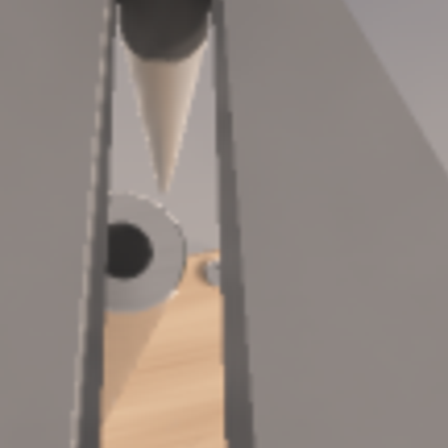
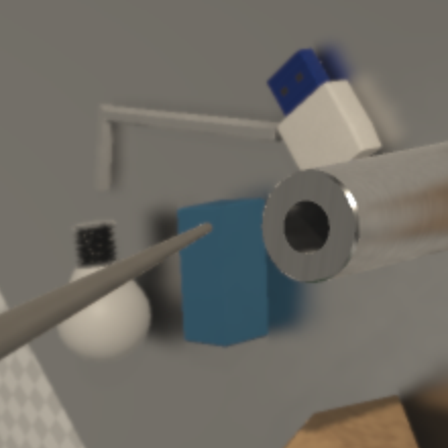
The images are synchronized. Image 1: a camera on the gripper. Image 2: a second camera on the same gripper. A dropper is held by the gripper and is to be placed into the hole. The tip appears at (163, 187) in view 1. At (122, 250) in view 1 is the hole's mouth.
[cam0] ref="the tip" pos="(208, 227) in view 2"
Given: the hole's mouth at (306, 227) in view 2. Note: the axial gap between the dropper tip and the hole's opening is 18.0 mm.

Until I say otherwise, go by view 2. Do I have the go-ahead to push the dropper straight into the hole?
No. Tilt the dropper's rear end 12 degrees toward the top of the picture and 2 degrees to the far side, pivoting on its tip. Move the dropper 3.0 mm toward the bottom of the picture. Then guide it straight in.
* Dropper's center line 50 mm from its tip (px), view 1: (164, 43)
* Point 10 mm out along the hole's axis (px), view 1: (132, 223)
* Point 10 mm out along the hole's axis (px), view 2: (254, 238)
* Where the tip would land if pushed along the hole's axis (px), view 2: (303, 207)
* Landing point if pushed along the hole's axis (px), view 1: (142, 239)
